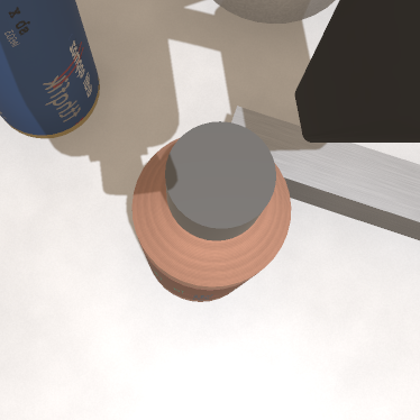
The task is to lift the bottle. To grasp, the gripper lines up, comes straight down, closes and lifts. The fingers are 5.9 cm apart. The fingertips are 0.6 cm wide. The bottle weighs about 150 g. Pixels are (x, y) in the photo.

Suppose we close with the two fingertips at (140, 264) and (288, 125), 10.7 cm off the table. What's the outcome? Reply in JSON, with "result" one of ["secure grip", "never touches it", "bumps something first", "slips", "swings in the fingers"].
{"result": "secure grip"}
